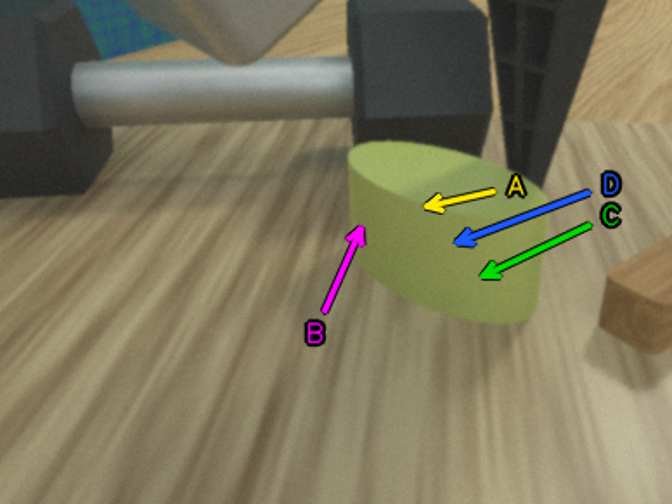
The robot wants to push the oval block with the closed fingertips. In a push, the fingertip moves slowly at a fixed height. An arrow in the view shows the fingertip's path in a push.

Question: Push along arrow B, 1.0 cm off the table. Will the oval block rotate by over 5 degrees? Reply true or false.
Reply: true

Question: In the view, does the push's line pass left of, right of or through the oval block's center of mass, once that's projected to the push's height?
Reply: Left of it

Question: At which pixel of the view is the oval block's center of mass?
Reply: (440, 226)

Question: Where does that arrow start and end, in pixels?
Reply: From (324, 310) to (360, 228)
